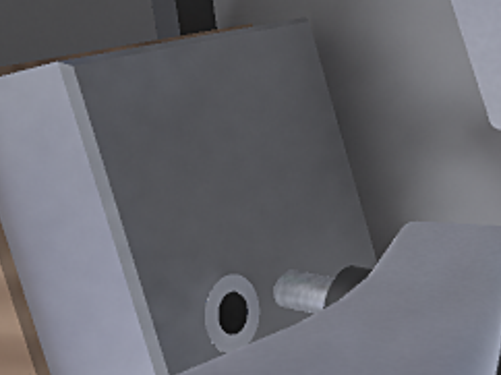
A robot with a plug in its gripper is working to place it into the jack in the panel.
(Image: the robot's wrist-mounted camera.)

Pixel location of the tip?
(282, 286)
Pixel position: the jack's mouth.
(233, 313)
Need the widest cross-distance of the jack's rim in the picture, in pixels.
44 px
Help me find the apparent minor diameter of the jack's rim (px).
30 px
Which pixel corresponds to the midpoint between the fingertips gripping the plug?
(461, 310)
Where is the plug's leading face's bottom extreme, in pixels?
(279, 299)
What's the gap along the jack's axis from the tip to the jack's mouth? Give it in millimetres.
3.5 mm
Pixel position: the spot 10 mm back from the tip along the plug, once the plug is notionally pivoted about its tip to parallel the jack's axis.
(338, 276)
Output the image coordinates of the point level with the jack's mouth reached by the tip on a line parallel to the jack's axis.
(262, 290)
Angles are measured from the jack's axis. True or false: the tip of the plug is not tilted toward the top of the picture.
False
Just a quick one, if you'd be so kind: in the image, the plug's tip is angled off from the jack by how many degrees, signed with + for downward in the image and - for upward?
-19°
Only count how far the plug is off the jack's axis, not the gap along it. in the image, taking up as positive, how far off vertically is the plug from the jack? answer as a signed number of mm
+2.5 mm
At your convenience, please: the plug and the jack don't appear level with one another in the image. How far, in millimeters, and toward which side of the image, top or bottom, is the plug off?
Toward the top, 2.5 mm
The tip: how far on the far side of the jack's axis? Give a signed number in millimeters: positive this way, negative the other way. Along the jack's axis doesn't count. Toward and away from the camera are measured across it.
+6.7
